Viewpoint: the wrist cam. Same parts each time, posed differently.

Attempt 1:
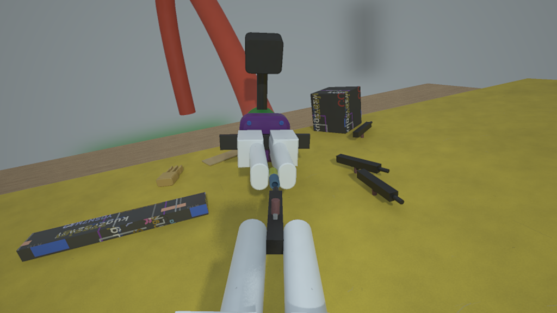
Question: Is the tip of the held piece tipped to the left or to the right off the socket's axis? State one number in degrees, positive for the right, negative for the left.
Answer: 4
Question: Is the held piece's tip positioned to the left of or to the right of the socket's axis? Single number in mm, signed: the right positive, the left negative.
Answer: 0.1

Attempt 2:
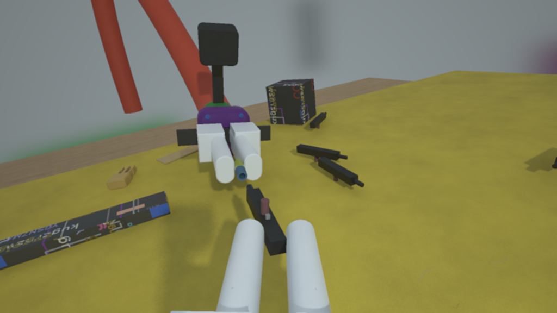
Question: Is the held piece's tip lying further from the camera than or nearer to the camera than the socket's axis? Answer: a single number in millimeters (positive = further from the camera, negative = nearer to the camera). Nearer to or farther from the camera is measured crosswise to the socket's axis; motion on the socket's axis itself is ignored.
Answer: 4.0
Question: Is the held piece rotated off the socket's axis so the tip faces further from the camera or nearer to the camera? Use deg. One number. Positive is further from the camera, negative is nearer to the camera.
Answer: -4
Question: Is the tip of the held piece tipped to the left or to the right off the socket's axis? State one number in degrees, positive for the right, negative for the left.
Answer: -3
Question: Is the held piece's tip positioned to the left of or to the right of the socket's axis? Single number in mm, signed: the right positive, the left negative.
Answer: 2.1

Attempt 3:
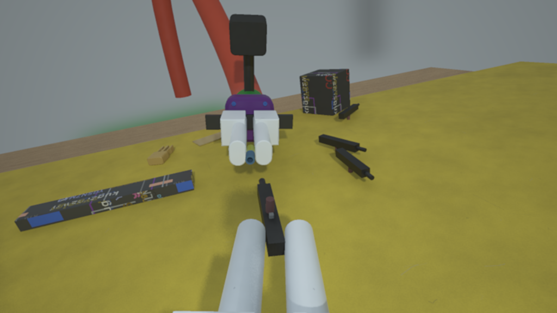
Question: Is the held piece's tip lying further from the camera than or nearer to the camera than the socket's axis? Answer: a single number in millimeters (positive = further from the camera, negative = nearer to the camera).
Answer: 2.6
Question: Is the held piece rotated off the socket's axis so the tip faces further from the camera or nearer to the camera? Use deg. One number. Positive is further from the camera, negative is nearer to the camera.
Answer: -4
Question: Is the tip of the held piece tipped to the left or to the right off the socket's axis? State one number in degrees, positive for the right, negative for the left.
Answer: -6
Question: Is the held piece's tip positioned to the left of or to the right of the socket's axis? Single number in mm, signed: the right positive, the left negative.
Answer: 8.5

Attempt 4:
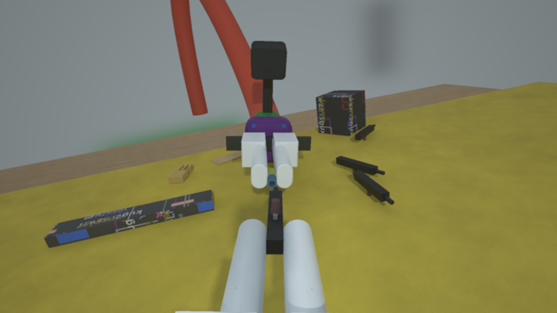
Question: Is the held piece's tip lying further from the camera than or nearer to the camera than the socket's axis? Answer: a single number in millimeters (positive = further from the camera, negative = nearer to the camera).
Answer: -7.6
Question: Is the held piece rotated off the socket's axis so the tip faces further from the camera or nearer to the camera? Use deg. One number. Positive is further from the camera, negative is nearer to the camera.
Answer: 0
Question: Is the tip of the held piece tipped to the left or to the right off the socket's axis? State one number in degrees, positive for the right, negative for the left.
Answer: 1
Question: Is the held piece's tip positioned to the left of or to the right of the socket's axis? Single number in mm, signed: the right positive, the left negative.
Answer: 2.5

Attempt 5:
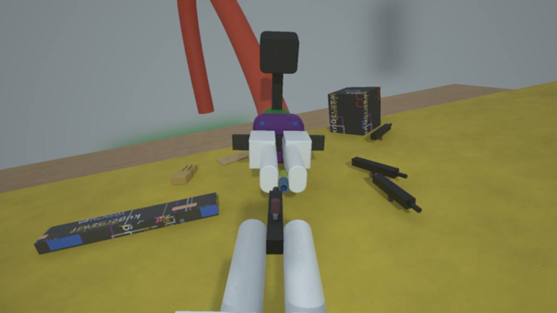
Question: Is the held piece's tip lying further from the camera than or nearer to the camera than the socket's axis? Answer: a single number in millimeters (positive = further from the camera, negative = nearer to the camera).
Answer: 0.4
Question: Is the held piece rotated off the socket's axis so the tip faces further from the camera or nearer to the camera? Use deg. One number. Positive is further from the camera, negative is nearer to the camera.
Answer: 0
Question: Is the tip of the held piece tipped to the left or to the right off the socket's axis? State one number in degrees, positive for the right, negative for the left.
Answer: 0
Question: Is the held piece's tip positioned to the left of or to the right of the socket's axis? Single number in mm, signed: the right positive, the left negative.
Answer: -5.3

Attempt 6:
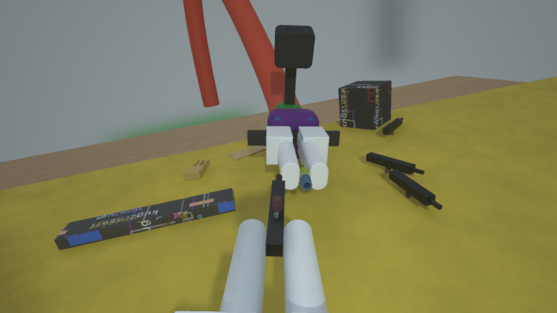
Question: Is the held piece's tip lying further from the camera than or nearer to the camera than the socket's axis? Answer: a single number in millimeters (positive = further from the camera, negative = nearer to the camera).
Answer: -10.1
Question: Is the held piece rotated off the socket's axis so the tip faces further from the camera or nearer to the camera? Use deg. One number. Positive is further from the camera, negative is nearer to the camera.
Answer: -9
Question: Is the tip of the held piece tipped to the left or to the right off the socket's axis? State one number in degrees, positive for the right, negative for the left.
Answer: 3
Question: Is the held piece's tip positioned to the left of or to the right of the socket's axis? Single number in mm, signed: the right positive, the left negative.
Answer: -17.5
